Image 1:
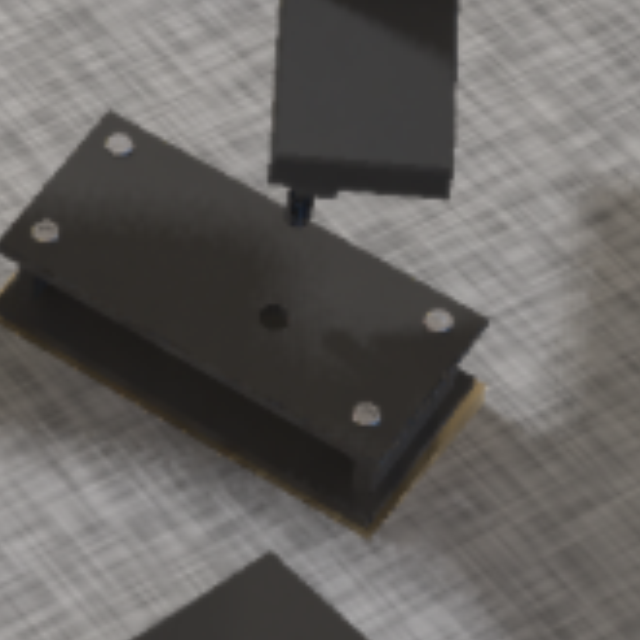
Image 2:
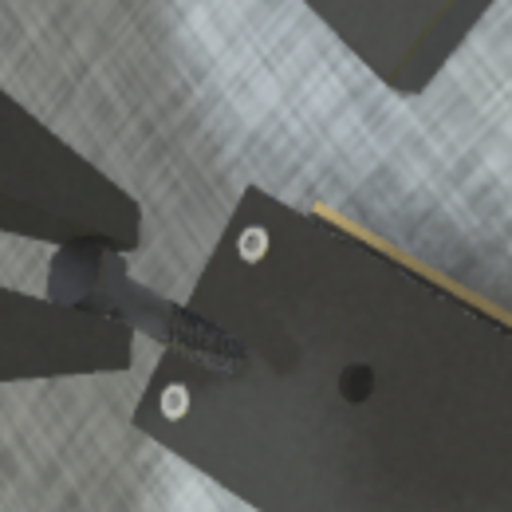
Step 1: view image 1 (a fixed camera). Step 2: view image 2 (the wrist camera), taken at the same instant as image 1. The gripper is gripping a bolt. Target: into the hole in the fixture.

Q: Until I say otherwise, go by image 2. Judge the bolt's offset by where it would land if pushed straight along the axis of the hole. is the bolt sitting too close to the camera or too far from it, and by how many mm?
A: too far from the camera, 1.1 mm

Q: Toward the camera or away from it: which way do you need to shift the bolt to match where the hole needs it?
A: Toward

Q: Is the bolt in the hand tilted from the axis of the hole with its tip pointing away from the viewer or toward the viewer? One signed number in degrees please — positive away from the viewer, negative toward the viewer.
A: -2.0

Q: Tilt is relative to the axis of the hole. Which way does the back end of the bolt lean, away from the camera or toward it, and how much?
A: Away from the camera, 2.0 degrees.
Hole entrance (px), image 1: [274, 317]
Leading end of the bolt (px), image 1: [297, 216]
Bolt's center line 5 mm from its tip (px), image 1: [300, 200]
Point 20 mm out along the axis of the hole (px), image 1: [285, 240]
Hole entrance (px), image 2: [356, 382]
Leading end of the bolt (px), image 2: [229, 356]
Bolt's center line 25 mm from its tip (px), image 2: [86, 278]
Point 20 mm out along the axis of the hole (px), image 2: [269, 361]
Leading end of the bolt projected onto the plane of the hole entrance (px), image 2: [347, 383]
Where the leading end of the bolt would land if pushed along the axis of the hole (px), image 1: [282, 317]
